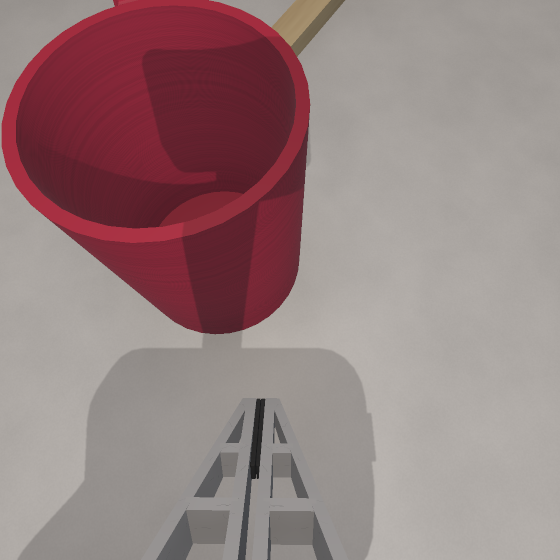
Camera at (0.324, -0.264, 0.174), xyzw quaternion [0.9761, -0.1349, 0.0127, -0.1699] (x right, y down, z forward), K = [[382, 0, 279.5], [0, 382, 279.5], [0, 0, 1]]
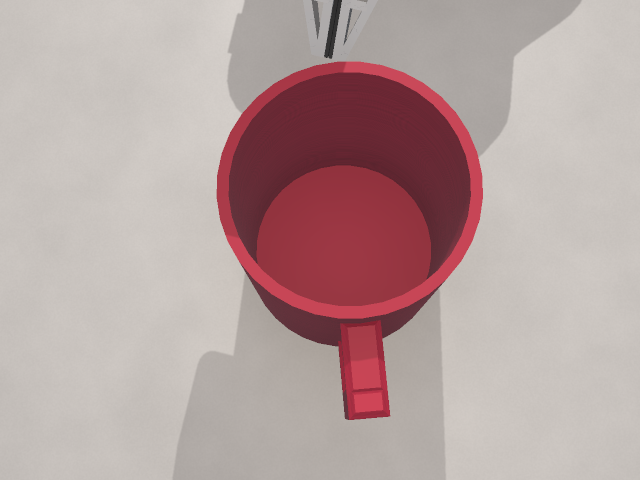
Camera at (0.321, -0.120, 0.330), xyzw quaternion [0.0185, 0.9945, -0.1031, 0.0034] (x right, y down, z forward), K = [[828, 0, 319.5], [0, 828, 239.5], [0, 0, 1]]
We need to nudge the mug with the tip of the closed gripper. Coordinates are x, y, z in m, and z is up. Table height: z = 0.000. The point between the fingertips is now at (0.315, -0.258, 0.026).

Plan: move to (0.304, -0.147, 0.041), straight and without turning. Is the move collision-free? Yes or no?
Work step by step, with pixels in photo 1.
Path of the gripper's tip: (261, 404) to (167, 146)
Height above the table: 0.026 m to 0.041 m
After 0.033 m, a finger hits the mug at (212, 314).
Answer: No

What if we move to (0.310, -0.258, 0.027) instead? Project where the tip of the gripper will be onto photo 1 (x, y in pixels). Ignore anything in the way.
(246, 409)

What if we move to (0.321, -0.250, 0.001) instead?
(272, 384)
